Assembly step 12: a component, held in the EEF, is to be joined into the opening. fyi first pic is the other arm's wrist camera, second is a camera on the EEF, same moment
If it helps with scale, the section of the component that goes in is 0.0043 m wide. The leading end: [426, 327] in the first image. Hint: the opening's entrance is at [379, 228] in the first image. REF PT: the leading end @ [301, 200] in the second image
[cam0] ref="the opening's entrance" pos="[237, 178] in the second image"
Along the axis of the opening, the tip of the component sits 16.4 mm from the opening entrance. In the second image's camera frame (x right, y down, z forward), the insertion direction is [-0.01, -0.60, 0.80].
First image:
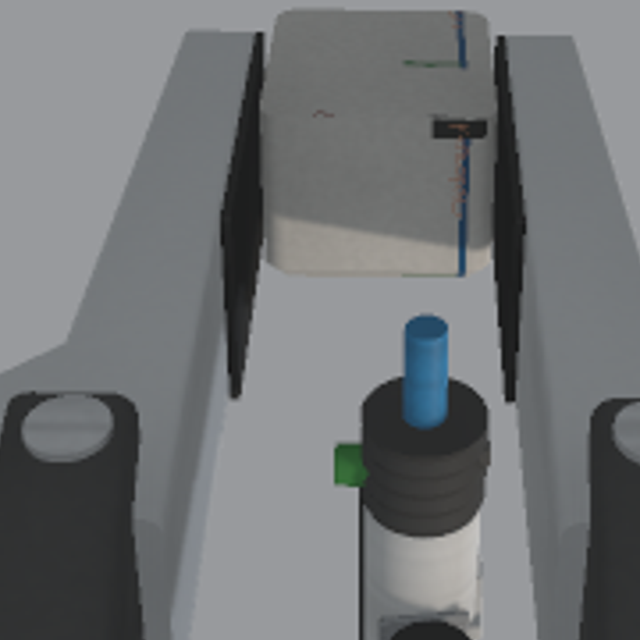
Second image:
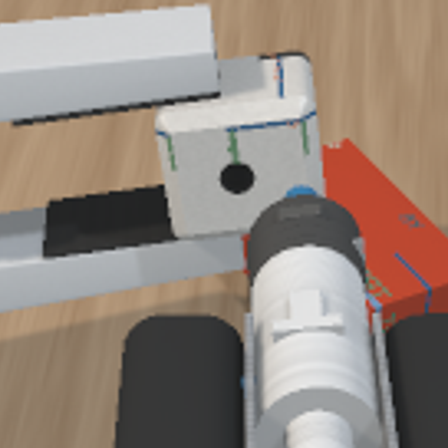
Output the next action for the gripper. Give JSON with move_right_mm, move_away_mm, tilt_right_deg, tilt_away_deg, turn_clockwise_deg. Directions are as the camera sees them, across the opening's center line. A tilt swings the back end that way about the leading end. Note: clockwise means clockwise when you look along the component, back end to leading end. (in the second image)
{"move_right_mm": -7.7, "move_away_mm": 5.2, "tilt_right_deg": 0, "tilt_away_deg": 0, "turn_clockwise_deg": 0}
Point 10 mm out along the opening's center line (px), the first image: [379, 322]
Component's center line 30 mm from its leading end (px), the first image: [421, 559]
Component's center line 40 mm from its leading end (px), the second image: [315, 393]
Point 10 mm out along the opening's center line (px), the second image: [237, 216]
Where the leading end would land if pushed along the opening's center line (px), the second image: [297, 138]
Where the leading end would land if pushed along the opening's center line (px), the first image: [430, 181]
